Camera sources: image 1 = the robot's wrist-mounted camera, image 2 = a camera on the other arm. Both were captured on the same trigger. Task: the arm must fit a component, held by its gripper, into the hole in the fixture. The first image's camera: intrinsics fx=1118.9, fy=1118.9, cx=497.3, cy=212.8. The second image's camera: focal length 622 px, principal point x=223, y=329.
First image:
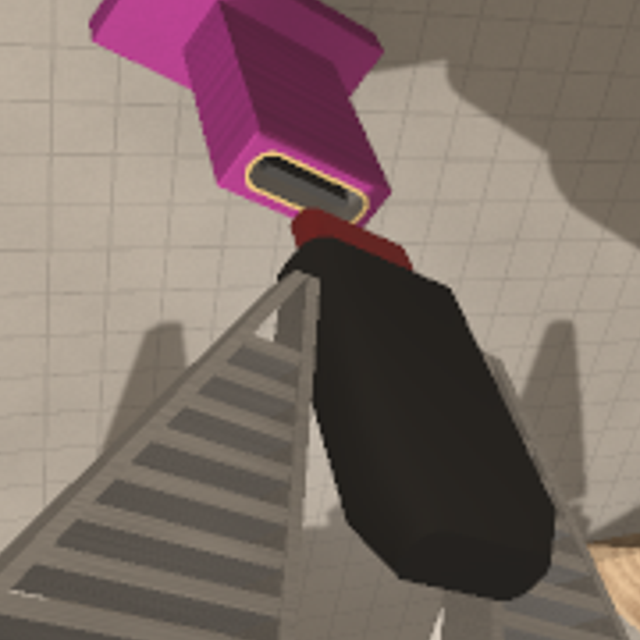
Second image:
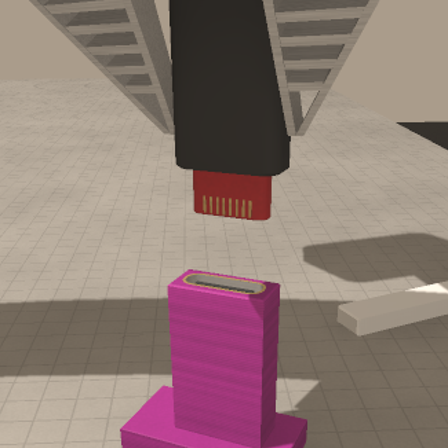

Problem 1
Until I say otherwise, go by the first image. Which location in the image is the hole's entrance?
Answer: x=308, y=190
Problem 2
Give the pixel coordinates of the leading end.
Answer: x=349, y=239
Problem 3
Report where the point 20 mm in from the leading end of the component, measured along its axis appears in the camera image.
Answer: x=391, y=348
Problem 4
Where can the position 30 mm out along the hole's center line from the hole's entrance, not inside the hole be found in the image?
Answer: x=361, y=339
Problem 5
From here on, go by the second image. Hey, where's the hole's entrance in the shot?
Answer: x=223, y=283
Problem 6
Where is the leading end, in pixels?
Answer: x=231, y=214
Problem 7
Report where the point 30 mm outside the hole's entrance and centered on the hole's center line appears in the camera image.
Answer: x=222, y=139
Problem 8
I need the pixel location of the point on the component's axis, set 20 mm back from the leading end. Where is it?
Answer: x=231, y=113
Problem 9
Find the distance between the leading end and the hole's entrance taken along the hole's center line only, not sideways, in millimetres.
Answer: 14.4 mm
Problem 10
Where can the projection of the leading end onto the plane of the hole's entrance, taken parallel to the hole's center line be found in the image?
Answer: x=231, y=278
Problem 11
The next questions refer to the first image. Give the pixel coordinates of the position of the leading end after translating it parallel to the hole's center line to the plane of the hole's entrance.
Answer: x=324, y=175
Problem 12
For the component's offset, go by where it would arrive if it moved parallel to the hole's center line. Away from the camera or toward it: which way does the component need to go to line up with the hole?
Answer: away
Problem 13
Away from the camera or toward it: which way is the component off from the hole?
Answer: toward
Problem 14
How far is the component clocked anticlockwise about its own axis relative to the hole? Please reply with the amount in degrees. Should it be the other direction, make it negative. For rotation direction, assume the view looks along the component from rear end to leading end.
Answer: 0
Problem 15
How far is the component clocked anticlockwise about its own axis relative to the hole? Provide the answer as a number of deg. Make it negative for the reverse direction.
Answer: 0
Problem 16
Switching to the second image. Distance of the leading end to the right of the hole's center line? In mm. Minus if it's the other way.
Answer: 1.7
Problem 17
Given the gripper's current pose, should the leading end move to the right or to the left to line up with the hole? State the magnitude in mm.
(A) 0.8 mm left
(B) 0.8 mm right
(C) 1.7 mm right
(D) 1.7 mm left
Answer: D
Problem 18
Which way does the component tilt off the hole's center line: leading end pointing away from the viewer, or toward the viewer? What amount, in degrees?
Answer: 0°
